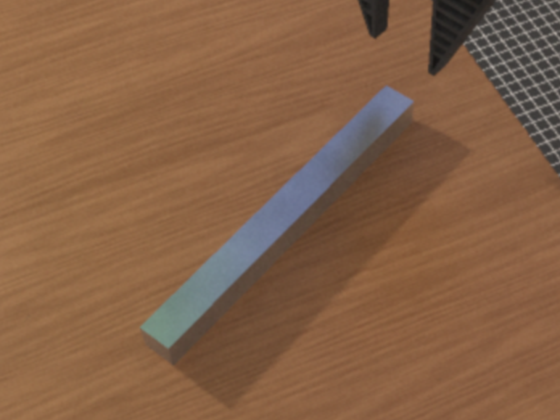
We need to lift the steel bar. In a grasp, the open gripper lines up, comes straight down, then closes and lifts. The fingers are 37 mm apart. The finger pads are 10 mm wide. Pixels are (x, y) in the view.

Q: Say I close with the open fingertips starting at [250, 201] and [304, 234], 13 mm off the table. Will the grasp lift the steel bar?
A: Yes
